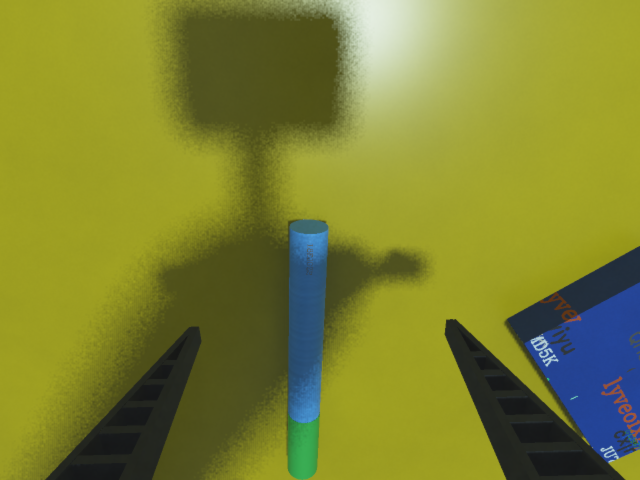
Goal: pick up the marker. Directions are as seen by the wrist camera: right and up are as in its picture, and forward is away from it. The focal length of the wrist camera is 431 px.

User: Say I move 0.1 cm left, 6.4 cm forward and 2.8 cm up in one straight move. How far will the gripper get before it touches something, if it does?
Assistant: About 6.4 cm

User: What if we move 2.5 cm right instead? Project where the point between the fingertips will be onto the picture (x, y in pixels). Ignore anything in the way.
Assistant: (407, 330)

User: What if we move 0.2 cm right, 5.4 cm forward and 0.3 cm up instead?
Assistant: (326, 295)

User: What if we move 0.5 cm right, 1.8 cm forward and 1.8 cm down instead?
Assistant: (335, 370)

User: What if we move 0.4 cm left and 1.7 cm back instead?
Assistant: (308, 343)

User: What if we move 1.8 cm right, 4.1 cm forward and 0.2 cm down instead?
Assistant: (368, 313)

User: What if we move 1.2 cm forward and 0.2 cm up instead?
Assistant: (322, 316)
